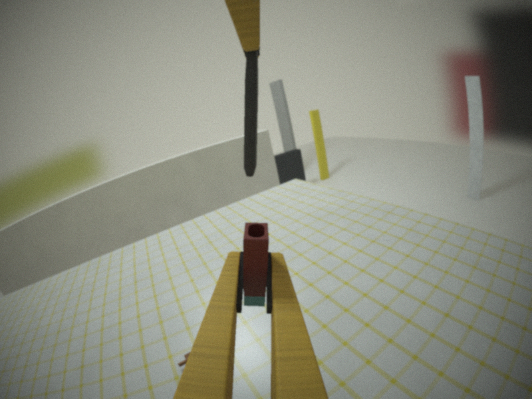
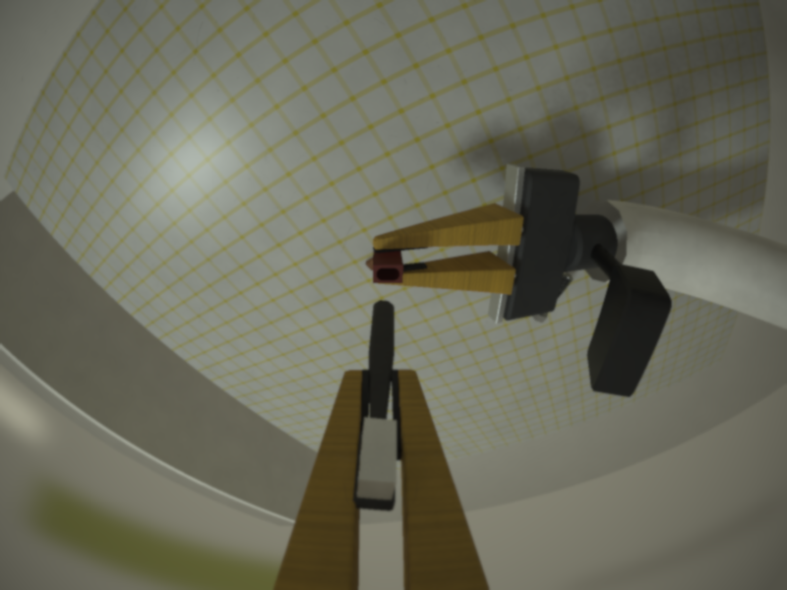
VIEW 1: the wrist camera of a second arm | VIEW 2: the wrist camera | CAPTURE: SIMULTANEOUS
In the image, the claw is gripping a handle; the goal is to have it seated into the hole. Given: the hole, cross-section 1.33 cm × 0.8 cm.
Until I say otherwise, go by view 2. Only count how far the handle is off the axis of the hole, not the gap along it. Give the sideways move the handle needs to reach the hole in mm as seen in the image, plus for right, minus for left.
+2.9 mm
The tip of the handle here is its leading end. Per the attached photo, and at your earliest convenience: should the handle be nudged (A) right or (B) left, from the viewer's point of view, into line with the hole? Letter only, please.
A
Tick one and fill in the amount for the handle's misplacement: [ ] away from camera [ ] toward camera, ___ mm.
Away from camera, 3.2 mm
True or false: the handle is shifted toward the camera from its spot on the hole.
False
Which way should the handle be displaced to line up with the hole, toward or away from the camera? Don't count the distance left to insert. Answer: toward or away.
toward
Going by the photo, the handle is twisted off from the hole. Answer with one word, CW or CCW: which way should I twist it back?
CCW
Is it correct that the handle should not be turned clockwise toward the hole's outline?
Yes
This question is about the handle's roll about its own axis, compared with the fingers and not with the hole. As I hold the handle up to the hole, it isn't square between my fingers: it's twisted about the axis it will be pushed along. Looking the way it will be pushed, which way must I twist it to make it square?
Counterclockwise
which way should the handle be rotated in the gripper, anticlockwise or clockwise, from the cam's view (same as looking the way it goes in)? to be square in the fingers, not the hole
anticlockwise
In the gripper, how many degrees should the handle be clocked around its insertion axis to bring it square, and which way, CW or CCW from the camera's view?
6° CCW
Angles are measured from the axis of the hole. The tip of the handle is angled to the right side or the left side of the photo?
It is angled to the right side.
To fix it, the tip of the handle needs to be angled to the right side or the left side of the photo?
It needs to be angled to the left side.
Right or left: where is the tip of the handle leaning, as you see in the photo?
right
